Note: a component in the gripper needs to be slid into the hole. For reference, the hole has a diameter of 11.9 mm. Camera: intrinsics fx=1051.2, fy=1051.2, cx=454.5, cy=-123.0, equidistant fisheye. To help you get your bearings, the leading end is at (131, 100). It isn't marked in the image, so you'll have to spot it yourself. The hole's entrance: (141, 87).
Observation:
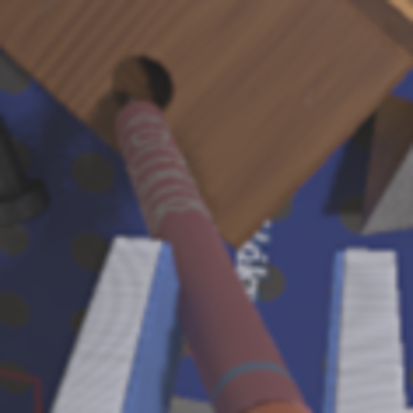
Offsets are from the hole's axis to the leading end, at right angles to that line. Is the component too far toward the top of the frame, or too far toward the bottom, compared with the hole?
Too far toward the bottom
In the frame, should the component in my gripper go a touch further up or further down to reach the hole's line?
up
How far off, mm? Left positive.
2.1 mm
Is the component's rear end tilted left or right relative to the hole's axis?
Right
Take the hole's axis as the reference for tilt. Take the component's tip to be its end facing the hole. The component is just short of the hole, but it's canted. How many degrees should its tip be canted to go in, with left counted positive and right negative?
-22°
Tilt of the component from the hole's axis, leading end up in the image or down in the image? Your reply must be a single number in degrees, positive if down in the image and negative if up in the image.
-1
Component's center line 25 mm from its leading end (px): (149, 147)
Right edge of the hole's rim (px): (172, 88)
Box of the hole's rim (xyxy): [110, 56, 172, 117]
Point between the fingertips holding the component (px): (257, 289)
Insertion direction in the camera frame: [-0.04, -0.10, 0.99]
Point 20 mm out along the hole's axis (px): (112, 121)
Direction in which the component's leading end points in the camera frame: [-0.40, -0.11, 0.91]
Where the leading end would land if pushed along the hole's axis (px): (131, 99)
